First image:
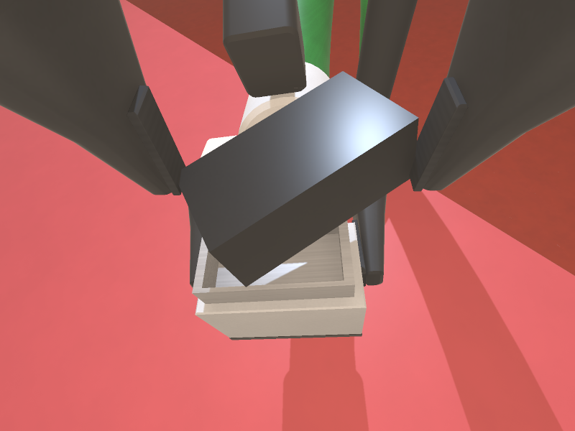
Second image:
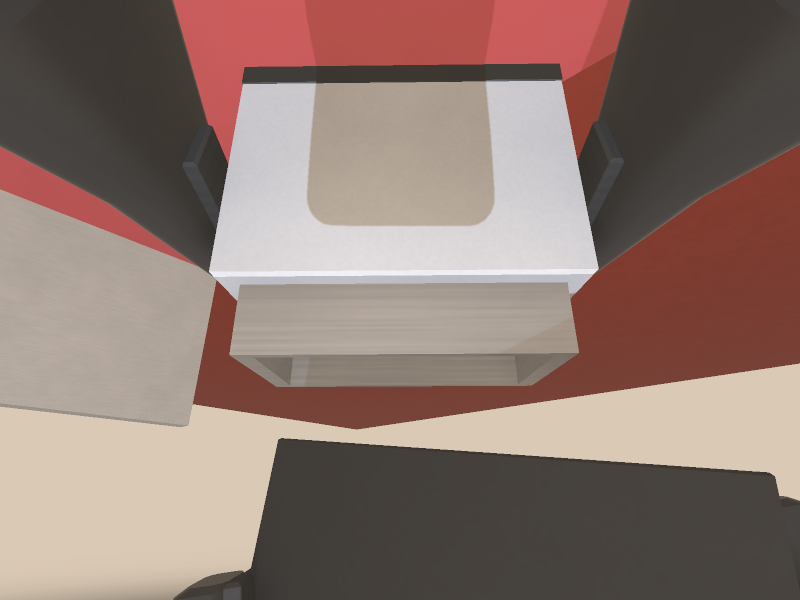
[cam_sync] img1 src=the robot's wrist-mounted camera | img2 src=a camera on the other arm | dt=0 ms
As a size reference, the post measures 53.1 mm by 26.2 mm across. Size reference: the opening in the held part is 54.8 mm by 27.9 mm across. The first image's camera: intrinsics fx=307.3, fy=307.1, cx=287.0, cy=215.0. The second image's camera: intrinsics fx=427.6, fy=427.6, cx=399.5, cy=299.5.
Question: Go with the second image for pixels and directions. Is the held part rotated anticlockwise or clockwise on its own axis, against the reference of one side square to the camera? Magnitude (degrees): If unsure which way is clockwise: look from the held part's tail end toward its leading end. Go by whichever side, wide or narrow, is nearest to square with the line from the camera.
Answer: anticlockwise, 19°

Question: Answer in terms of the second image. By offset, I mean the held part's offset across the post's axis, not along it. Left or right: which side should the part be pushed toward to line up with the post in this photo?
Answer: left

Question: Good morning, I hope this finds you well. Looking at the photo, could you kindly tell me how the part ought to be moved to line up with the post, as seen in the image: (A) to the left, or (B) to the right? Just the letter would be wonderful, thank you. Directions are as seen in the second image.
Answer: A

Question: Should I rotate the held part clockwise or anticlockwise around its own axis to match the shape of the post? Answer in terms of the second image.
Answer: clockwise

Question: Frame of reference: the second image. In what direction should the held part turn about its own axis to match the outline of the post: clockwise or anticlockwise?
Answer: clockwise

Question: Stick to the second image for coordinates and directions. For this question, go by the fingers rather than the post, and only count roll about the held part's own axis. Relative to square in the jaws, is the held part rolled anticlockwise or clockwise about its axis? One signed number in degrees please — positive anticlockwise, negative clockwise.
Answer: 30

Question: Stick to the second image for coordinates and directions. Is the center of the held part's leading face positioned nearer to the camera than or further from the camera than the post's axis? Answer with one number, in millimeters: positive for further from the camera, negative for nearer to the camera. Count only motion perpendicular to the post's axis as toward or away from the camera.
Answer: -9

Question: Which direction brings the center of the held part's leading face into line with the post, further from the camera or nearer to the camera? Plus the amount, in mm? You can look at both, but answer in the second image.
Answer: further, 9 mm

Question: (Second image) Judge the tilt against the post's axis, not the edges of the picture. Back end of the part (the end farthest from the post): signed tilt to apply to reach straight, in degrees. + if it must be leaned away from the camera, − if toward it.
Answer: 2°

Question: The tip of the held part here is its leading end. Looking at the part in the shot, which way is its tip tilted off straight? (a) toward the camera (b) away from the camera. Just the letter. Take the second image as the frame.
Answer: b

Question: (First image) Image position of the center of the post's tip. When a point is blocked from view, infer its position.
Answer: (271, 252)

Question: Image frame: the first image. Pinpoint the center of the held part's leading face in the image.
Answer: (304, 198)

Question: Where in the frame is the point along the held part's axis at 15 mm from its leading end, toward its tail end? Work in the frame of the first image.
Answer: (292, 165)

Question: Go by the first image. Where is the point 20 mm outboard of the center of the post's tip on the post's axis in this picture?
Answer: (257, 221)

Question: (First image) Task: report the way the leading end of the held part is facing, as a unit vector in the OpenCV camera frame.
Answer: [0.27, 0.54, 0.80]

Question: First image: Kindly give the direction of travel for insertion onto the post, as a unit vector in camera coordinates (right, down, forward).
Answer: [0.16, 0.54, 0.83]

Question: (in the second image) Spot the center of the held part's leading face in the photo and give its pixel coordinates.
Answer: (497, 462)

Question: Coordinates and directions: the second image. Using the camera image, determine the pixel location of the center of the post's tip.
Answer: (403, 372)

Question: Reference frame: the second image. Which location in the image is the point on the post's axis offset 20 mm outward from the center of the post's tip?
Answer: (404, 494)

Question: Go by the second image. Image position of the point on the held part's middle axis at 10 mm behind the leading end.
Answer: (495, 541)

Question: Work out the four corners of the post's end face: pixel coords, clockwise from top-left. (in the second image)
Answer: (229, 355), (579, 353), (531, 385), (276, 387)

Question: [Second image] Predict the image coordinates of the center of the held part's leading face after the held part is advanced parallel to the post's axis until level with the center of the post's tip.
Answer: (488, 358)

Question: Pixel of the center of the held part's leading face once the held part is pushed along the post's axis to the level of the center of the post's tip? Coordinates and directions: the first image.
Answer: (309, 223)

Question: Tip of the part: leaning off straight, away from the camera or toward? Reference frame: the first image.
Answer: Toward

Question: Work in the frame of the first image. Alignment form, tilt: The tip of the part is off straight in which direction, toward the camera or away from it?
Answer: The tip is off straight by 3° toward the camera.
